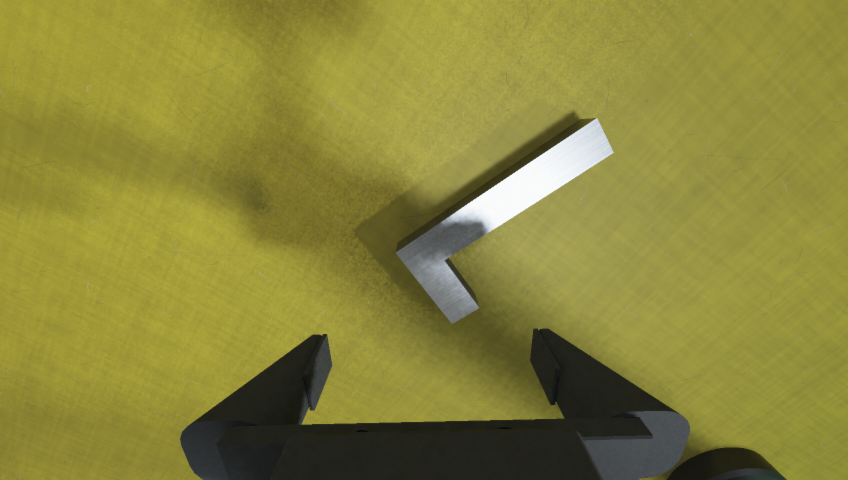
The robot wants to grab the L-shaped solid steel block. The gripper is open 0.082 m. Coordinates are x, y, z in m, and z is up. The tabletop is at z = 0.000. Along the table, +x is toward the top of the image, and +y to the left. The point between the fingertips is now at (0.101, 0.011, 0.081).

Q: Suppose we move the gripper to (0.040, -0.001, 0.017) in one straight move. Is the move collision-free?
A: Yes
